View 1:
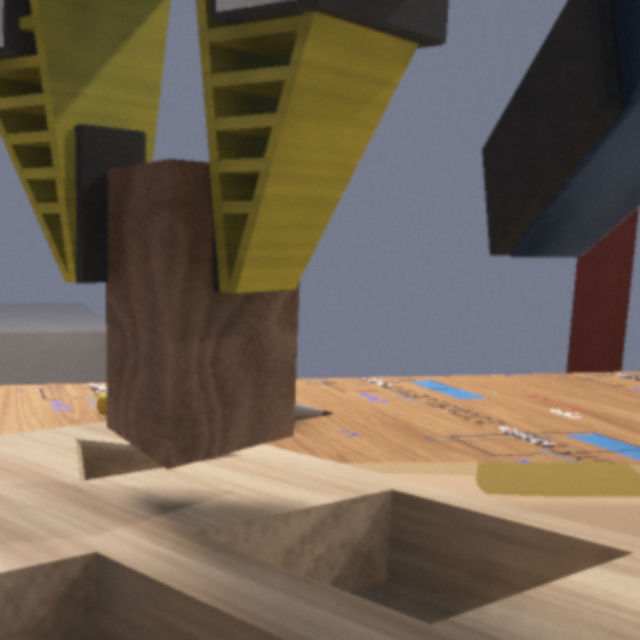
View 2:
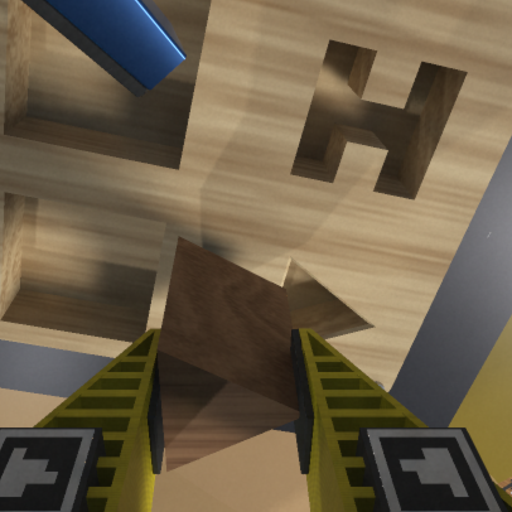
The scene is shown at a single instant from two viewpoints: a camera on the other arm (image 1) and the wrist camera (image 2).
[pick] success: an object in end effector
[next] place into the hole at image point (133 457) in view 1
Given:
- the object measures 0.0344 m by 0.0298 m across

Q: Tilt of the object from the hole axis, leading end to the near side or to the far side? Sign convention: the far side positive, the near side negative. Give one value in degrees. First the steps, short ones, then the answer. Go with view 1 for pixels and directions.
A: If it were straight, the object would be seen about 78° from end-on
It's seen about 78° from end-on
Its tail end leans 78 - 78 = 0°
=> 0

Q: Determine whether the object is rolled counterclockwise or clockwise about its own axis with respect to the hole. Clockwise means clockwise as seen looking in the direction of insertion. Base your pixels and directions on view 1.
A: counterclockwise

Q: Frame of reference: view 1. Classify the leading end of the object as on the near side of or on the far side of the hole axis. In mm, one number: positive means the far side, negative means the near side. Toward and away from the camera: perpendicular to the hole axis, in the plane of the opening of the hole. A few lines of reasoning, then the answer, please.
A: View 1: leading end at [189, 443], hole at [133, 457]
View 2: leading end at [216, 289], hole at [307, 314]
Let g be the gap along the axis, d the offset away from view 1's camera, and s the offset to the right in view 1
s ≈ 10.5 mm
In view 1 it looks 2.4 mm out along the axis: 0.98 g + 0.22 d - 0.01 s = 2.4
In view 2 it looks -12.1 mm out along the axis: 0.62 g + 0.7 d + 0.36 s = -12.1
Solving: g = 9.5 mm, d = -31.1 mm
=> -31.1
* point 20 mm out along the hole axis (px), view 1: [132, 359]
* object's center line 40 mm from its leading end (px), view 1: [192, 201]
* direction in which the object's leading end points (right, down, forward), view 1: [-0.01, 0.97, 0.23]
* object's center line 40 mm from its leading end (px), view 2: [211, 395]
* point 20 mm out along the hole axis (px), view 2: [318, 359]
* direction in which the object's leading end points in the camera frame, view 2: [0.00, -0.43, 0.90]
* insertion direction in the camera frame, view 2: [-0.01, -0.44, 0.90]
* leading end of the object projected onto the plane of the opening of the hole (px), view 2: [216, 271]
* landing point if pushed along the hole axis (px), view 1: [189, 496]
